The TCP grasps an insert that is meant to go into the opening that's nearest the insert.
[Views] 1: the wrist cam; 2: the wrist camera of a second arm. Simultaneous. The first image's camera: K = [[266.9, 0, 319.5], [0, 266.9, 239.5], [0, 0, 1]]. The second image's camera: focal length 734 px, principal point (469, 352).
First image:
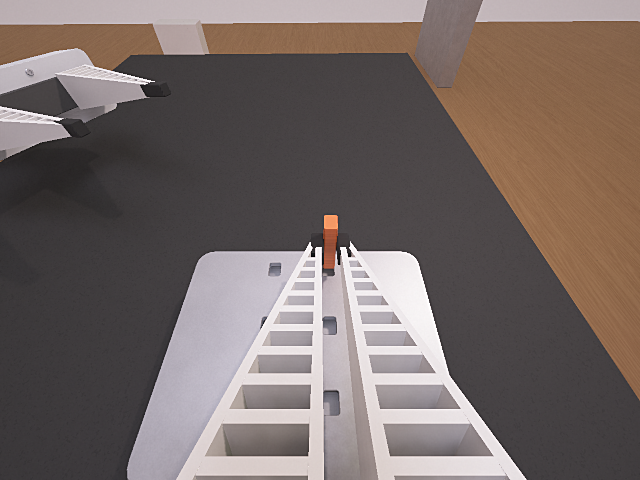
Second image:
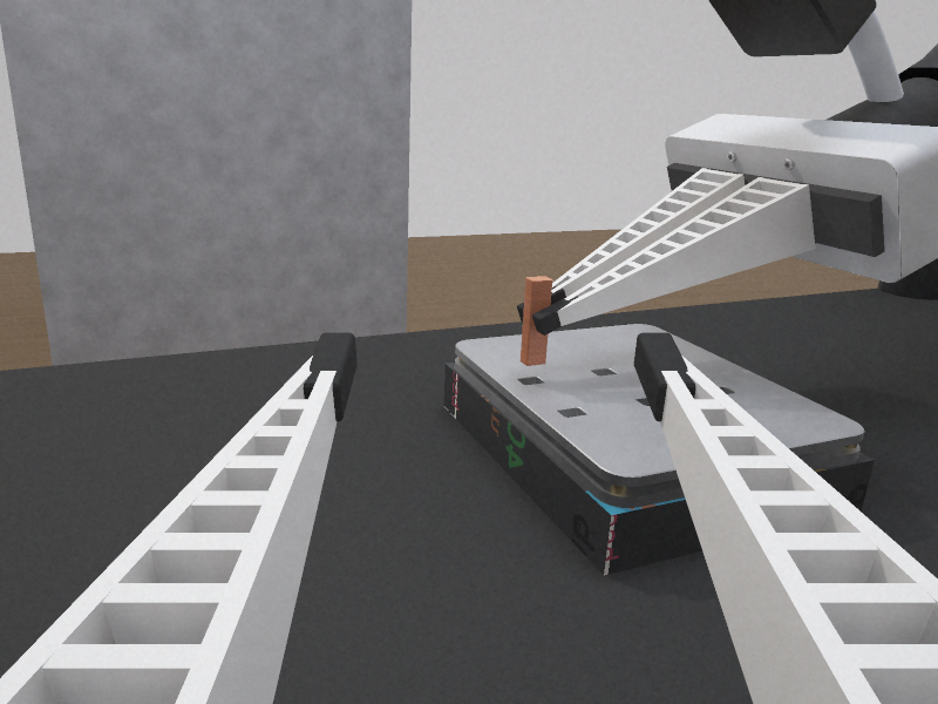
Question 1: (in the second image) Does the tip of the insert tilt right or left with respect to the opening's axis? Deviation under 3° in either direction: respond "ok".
ok
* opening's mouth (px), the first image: (328, 269)
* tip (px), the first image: (328, 262)
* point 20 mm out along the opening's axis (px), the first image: (329, 250)
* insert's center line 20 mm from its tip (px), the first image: (329, 241)
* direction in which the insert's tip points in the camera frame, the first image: [0.00, 0.63, 0.78]
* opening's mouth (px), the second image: (531, 380)
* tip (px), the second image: (532, 362)
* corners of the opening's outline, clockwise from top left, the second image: (516, 378), (537, 376), (545, 382), (524, 385)
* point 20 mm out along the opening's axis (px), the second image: (534, 335)
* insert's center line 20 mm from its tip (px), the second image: (536, 316)
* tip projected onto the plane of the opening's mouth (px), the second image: (531, 380)
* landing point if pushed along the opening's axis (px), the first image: (328, 269)
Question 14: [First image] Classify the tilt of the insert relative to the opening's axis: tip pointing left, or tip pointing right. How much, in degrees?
0°
